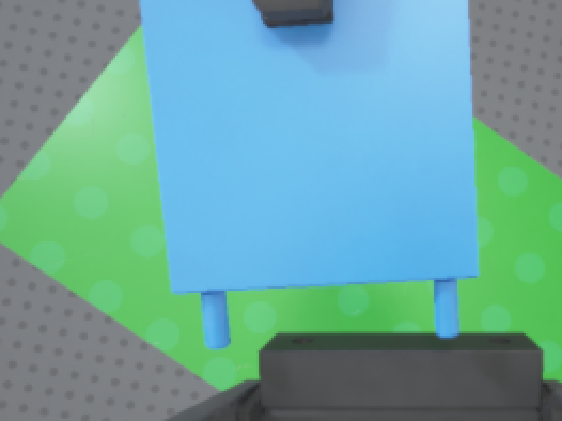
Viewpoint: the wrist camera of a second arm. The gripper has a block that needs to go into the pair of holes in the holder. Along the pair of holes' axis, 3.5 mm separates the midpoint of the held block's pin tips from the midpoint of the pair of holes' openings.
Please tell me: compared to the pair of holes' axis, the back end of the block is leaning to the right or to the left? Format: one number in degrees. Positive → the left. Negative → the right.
3
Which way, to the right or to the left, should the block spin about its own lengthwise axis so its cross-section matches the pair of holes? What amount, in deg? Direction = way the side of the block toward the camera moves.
1° right
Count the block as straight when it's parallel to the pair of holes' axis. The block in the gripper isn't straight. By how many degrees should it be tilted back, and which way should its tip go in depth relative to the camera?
2°, tip away from the camera
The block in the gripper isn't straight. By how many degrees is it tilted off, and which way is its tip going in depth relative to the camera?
2°, tip toward the camera
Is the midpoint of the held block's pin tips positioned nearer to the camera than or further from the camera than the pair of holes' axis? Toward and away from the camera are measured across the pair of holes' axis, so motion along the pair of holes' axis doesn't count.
nearer
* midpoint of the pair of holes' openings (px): (401, 340)
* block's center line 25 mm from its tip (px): (322, 200)
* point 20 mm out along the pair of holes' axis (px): (401, 244)
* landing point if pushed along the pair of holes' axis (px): (332, 360)
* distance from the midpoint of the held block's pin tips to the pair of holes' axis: 18.6 mm
